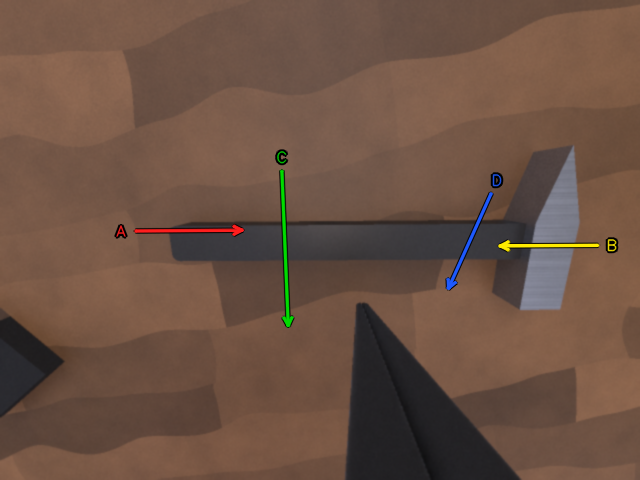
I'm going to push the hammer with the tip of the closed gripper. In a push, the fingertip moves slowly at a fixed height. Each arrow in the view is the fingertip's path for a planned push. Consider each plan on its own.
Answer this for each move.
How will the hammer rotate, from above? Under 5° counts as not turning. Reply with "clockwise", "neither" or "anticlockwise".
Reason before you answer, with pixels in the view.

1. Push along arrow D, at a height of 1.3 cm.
Center of mass: (508, 243)
Path: (491, 193) to (448, 288)
Looking along the push, its line passes 2.3 cm right of the center of mass.
Pushing on the right turns it counterclockwise.
Answer: anticlockwise

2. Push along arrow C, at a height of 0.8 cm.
Center of mass: (508, 243)
Path: (281, 171) to (288, 325)
Looking along the push, its line passes 12.7 cm right of the center of mass.
Pushing on the right turns it counterclockwise.
Answer: anticlockwise
